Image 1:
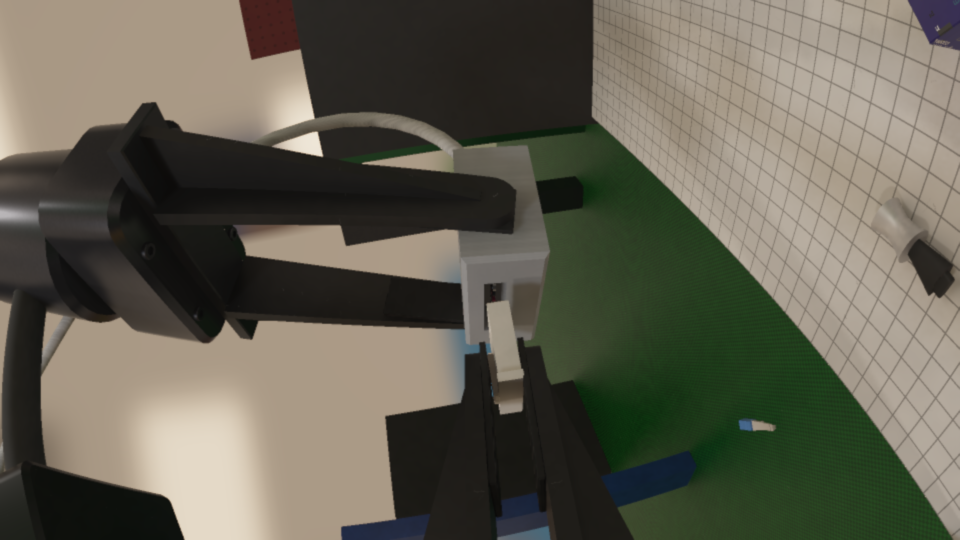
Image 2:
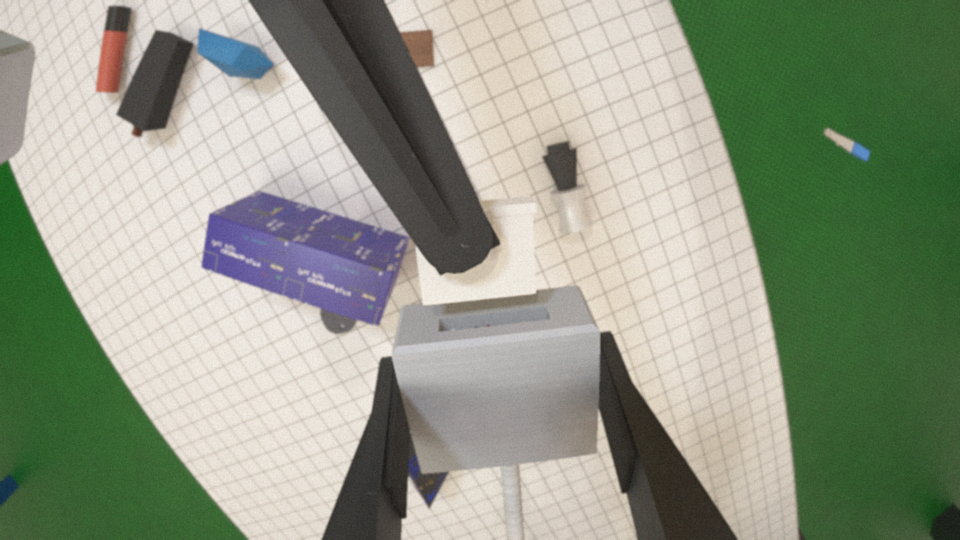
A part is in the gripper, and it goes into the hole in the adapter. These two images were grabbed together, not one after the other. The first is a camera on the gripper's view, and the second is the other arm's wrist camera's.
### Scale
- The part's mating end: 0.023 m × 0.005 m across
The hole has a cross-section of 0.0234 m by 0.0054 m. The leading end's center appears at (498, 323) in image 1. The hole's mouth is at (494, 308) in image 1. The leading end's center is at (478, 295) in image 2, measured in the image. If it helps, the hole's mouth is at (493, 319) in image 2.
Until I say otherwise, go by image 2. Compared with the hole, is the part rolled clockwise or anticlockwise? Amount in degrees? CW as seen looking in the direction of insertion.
anticlockwise, 3 degrees
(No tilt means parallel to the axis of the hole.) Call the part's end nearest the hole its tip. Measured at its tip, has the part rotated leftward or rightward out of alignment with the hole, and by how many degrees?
Leftward, 2°
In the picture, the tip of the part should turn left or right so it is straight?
right
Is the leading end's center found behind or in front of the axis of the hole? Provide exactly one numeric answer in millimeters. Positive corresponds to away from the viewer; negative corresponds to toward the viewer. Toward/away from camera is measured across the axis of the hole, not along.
0
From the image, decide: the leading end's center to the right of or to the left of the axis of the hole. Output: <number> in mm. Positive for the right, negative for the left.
-2
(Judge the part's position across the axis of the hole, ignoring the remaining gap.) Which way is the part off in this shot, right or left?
It's off to the left.
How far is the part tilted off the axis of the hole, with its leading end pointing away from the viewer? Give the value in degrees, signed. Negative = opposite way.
-3
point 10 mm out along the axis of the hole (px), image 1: (498, 343)
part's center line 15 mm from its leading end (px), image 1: (508, 380)
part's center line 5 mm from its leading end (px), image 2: (476, 273)
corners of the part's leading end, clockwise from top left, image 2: (423, 296), (531, 284), (535, 294), (423, 306)
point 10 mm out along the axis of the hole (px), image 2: (488, 276)
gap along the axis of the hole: 6 mm
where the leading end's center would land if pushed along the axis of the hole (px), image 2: (481, 319)
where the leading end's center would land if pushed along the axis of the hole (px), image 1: (496, 303)
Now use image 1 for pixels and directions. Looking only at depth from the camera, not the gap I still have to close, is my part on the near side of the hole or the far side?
It's on the near side.
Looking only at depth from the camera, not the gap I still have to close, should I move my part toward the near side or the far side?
Toward the far side.
